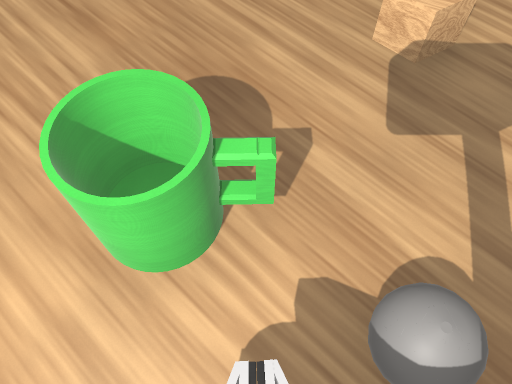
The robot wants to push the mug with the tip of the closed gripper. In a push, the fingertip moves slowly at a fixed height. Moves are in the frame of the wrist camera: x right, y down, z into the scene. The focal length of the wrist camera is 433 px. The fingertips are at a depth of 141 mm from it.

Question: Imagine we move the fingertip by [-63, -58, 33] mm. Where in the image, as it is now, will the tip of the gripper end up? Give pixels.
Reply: [100, 194]

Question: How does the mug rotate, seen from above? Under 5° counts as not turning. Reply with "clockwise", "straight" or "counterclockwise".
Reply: clockwise
